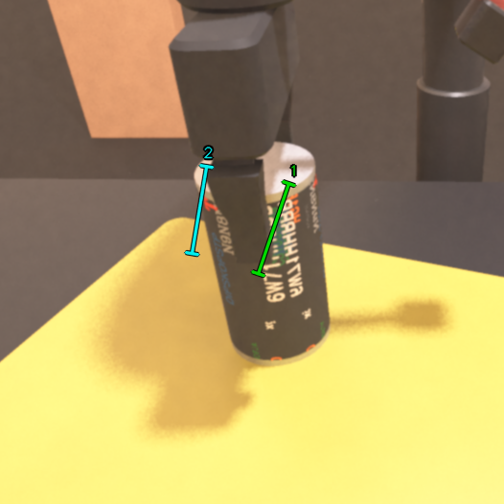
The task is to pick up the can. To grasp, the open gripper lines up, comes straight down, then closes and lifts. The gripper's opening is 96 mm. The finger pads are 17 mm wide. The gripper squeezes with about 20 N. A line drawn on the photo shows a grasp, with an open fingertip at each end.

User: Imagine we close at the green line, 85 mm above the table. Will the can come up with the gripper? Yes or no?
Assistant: Yes
